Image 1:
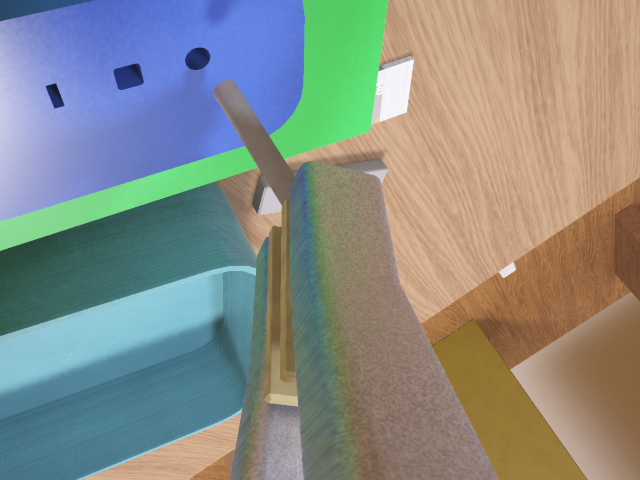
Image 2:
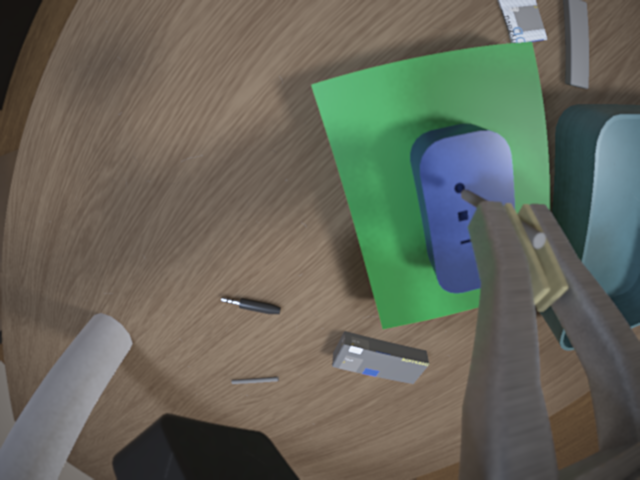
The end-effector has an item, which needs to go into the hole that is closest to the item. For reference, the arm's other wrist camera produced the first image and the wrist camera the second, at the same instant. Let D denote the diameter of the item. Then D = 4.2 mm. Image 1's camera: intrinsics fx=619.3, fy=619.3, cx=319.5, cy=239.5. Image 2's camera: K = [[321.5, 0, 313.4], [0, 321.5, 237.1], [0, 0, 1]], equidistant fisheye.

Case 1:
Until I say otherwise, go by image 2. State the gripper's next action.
Tilt the item's back end 6° left and 6° down in the image, pivoting on its tip. Move the item 1.2 mm right and 0.9 mm down in the image. Then slide it straight in.
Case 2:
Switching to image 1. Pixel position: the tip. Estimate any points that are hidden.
[224, 89]
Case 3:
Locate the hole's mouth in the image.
[197, 58]
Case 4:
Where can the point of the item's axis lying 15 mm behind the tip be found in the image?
[265, 153]
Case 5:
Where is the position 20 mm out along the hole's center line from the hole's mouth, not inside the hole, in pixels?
[239, 131]
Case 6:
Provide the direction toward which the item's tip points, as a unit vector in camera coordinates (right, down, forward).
[-0.49, -0.78, 0.39]
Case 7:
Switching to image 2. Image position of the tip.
[465, 194]
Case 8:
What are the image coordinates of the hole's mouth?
[459, 188]
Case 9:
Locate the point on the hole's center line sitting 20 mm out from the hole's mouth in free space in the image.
[477, 206]
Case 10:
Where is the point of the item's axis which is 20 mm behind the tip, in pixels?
[492, 210]
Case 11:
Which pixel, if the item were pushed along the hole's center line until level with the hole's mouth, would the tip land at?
[457, 185]
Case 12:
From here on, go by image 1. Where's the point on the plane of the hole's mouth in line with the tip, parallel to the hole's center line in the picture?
[203, 53]
